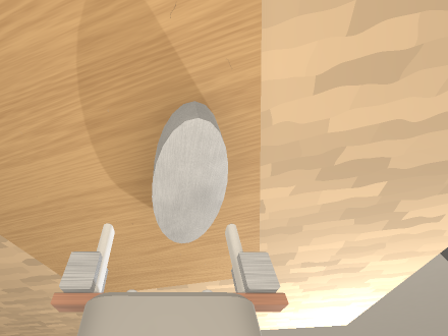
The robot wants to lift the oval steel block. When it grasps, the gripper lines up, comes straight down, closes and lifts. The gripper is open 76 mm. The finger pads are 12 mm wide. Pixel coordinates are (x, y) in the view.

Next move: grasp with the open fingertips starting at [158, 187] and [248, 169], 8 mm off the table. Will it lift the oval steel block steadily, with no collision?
No.
